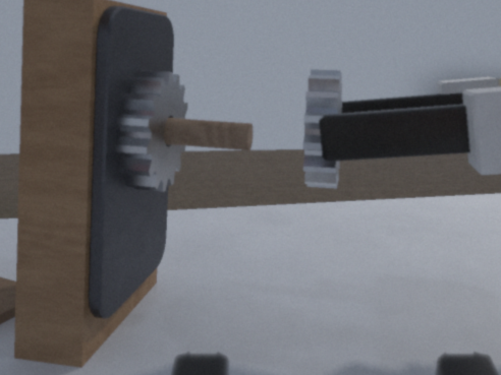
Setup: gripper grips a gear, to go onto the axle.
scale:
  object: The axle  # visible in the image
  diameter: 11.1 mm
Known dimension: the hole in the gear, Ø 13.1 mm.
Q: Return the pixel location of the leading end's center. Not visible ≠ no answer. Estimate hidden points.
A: (309,127)
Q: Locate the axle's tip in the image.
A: (250,137)
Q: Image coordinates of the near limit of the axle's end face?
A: (247,137)
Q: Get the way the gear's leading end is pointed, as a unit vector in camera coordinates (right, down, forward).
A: [-0.99, -0.03, 0.16]
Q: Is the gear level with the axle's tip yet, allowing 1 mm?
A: No
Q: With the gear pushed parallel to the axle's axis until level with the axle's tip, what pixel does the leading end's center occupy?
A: (256,123)
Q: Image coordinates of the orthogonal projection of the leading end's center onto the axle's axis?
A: (306,141)
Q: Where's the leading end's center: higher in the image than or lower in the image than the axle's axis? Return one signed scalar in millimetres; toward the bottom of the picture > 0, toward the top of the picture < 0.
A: -6
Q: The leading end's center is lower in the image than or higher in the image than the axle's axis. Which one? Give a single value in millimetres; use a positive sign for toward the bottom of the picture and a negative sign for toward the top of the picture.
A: -6
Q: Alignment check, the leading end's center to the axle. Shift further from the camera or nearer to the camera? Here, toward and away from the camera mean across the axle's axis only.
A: Nearer
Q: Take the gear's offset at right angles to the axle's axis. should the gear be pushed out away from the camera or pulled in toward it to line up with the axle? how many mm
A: pulled in toward the camera, 12 mm
